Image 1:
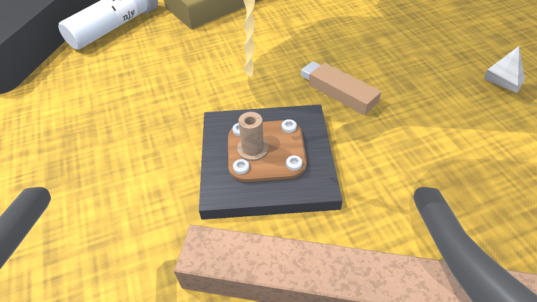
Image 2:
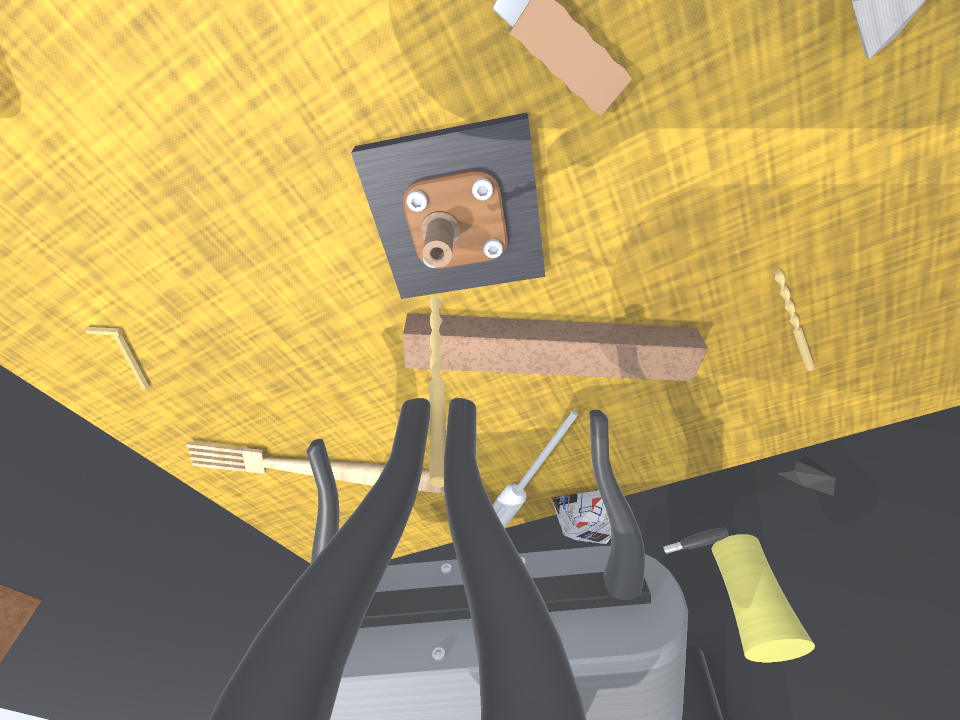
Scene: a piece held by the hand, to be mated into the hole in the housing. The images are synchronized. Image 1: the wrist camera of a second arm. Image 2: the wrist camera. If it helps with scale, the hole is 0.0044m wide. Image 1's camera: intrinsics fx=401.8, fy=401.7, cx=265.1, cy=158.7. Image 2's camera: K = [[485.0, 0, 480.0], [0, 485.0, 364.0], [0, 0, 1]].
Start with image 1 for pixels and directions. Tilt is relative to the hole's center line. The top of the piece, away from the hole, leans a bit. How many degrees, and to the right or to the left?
4° to the right

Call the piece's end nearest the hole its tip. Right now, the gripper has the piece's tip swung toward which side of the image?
Left

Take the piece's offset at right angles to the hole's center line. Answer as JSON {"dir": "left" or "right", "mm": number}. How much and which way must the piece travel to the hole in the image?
{"dir": "left", "mm": 1}

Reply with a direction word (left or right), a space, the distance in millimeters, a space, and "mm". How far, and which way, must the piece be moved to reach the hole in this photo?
left 1 mm

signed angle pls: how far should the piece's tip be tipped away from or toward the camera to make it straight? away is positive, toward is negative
-2°

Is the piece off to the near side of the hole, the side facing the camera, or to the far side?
near

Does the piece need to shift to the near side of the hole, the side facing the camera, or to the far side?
far
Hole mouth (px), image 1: (250, 119)
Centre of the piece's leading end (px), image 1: (248, 73)
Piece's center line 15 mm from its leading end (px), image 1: (248, 36)
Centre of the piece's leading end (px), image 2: (435, 298)
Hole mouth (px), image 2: (437, 254)
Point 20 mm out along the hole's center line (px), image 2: (432, 288)
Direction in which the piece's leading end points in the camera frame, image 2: [-0.08, -0.67, 0.74]
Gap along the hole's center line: 24 mm
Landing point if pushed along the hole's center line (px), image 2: (440, 257)
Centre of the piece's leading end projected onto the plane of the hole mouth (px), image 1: (252, 122)

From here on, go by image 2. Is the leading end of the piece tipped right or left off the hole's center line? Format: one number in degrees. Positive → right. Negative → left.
-4
